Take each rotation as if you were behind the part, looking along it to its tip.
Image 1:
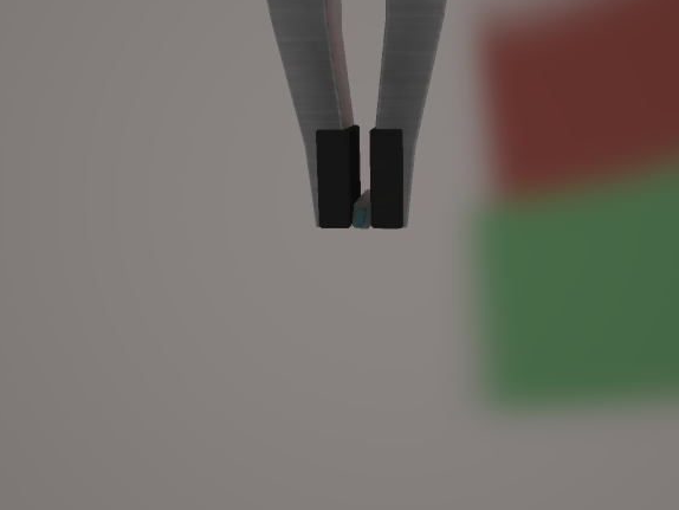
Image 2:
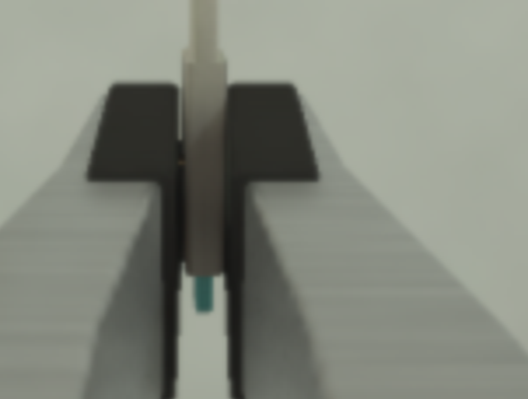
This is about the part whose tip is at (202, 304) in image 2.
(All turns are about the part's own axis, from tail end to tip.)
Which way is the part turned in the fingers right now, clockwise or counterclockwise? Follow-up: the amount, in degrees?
5.7° counterclockwise

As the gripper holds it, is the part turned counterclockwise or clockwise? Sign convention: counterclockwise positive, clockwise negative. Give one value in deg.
+5.7
